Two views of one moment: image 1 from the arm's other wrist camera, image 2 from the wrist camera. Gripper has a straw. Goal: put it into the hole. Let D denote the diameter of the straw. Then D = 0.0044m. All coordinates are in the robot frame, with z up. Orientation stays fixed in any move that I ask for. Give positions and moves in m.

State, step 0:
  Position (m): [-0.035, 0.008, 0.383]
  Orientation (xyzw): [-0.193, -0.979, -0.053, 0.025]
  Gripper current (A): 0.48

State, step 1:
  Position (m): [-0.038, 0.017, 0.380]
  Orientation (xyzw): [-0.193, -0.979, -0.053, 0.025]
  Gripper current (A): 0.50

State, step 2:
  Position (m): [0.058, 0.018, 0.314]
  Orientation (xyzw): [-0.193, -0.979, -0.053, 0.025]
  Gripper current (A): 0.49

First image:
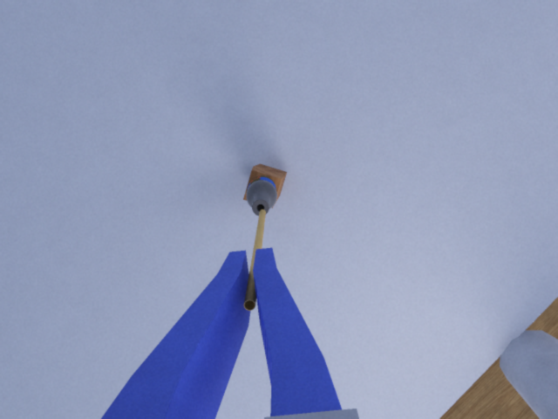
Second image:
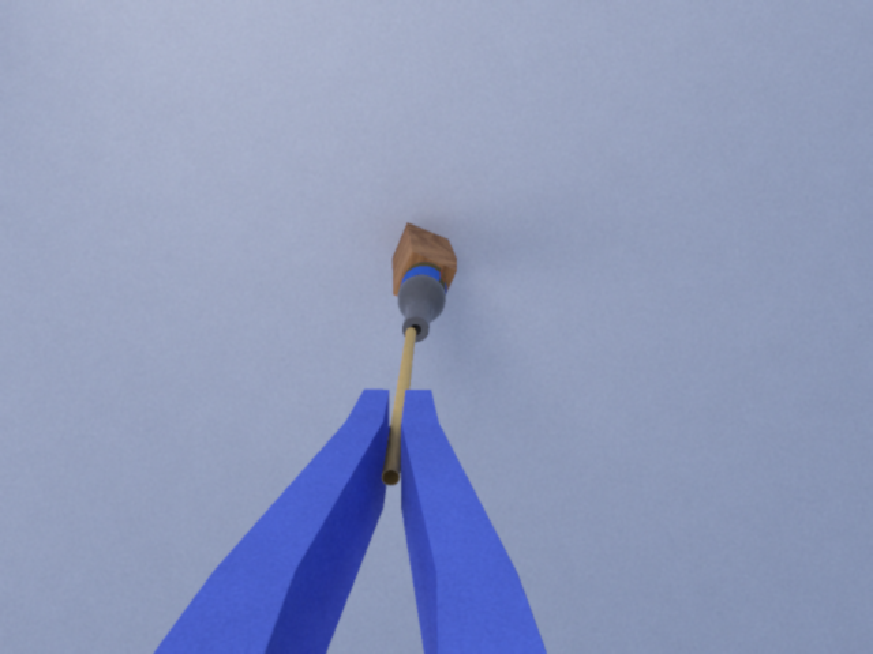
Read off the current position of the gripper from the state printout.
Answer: [0.058, 0.018, 0.314]
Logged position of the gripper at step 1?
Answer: [-0.038, 0.017, 0.380]
